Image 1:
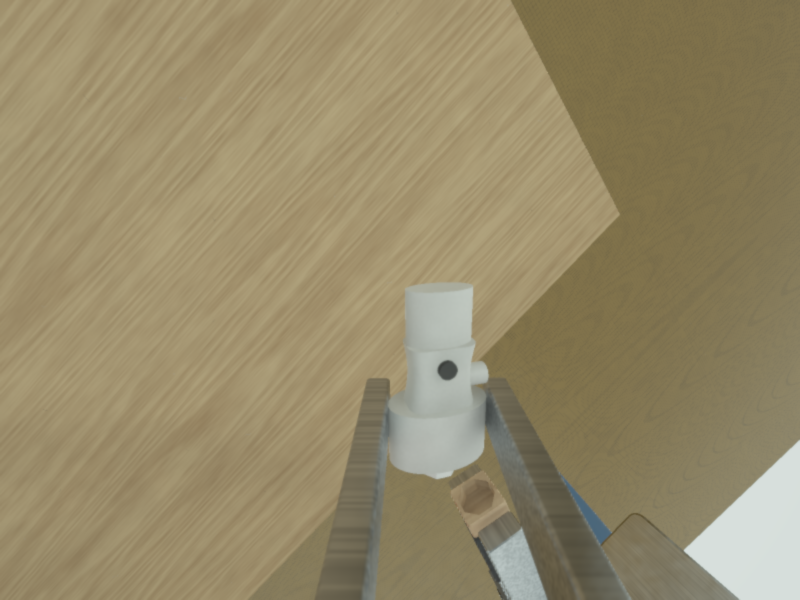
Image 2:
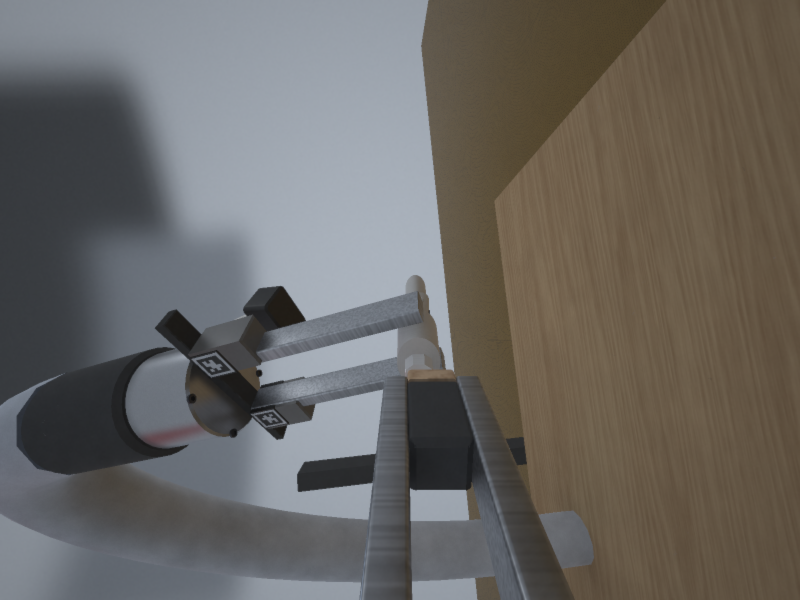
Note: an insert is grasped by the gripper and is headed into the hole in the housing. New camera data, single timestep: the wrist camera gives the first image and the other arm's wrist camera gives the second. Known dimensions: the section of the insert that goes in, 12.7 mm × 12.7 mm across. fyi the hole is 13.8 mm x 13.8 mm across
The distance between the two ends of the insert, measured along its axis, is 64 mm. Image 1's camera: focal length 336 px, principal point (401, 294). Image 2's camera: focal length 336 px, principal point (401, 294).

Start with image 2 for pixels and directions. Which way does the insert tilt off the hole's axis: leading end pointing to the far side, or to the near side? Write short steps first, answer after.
Leading end at (419, 373)
50 mm back along its center line: (416, 304)
If it were straight, that would be at (415, 333)
The difference has a component of 30.9 px to the near side
At about 1.6 px/mm, that's 30.9 / 1.6 = 19.3 mm
Its back end leans asin(19.3 / 50) = 23° that way, so its leading end points to the far side
Answer: Far side

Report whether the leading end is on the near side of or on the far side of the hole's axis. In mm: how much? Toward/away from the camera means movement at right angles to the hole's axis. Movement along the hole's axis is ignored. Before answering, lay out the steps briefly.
Image 2: leading end at (419, 373), hole at (430, 389)
Image 1: leading end at (437, 464), hole at (476, 496)
Let g be the gap along the axis, d the offset away from image 2's camera, and s the offset to the right in image 2
s ≈ -3.9 mm
In image 2 it looks 7.8 mm out along the axis: 0.51 g - 0.86 d - 0.02 s = 7.8
In image 1 it looks -7.6 mm across the axis (right is positive): -1.0 d - 0.01 s = -7.6
Solving: g = 28.0 mm, d = 7.6 mm
Answer: Far side, 7.6 mm

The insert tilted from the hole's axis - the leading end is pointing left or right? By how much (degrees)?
Left, 3°
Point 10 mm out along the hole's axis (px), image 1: (468, 479)
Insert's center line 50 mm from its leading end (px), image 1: (438, 330)
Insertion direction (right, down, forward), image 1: [0.38, 0.85, 0.35]
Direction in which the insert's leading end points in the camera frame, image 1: [0.02, 0.97, 0.25]
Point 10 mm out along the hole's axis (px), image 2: (428, 376)
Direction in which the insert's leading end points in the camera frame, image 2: [-0.01, 0.61, -0.79]
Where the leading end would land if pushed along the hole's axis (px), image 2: (422, 408)
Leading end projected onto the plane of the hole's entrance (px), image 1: (462, 514)
